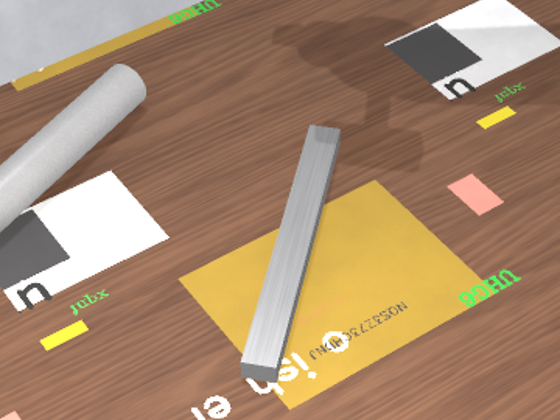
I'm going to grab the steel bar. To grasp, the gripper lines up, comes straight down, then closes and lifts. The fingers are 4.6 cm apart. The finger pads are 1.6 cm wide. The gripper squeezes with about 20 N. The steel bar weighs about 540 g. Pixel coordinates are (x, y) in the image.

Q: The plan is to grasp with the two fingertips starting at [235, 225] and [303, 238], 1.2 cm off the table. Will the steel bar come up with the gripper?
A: No.
